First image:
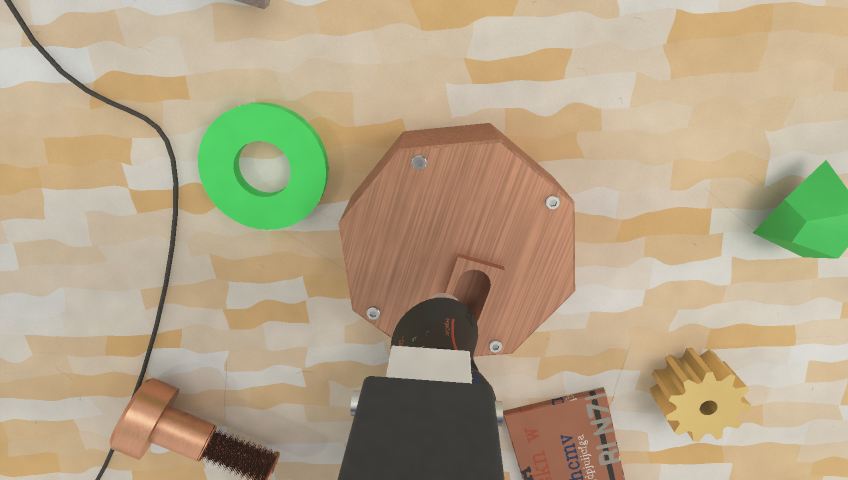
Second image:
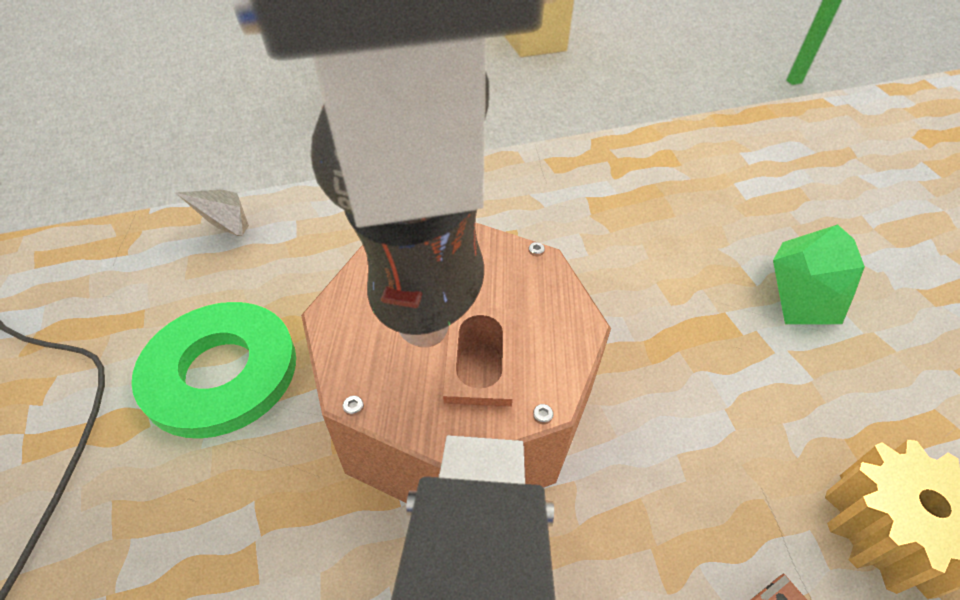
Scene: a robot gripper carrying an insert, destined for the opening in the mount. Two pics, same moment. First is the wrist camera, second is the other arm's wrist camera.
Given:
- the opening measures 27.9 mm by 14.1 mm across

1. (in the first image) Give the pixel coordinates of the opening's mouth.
(468, 299)
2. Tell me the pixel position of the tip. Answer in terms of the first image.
(435, 318)
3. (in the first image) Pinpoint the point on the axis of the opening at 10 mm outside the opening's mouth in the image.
(470, 310)
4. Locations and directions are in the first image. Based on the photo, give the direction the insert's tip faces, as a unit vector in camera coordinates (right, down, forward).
[0.05, -0.39, 0.92]
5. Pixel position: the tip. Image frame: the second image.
(431, 312)
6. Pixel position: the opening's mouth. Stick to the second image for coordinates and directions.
(480, 349)
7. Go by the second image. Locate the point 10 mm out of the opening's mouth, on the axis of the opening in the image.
(480, 330)
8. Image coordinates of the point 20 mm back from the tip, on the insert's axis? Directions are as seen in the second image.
(425, 265)
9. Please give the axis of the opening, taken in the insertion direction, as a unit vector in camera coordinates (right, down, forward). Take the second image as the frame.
[-0.02, 0.65, 0.76]
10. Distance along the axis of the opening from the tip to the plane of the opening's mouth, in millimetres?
20 mm
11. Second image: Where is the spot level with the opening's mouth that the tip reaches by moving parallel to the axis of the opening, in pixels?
(434, 353)
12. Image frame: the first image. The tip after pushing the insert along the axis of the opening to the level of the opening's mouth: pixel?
(434, 295)
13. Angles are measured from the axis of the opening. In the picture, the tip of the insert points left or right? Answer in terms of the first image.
right
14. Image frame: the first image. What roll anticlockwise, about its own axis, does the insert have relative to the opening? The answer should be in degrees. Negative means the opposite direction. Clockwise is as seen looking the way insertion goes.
-10
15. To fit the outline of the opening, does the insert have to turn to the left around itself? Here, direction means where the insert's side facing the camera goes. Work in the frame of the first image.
Yes
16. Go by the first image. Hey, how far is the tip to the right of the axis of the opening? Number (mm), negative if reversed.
-14
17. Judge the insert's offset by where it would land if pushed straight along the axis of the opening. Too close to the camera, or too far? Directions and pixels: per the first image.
Too close.
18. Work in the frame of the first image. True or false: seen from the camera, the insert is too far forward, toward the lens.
True
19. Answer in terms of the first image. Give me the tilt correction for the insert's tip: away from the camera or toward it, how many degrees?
Away from the camera, 2°
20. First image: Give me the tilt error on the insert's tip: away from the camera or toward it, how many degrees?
Toward the camera, 2°
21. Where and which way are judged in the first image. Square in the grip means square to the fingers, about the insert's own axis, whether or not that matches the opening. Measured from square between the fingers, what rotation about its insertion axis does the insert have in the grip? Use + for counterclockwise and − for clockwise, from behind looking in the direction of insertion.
-23°
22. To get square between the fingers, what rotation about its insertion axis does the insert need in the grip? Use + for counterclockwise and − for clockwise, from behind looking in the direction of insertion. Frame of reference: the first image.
23°
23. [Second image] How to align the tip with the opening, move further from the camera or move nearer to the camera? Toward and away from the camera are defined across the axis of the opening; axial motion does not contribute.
Further
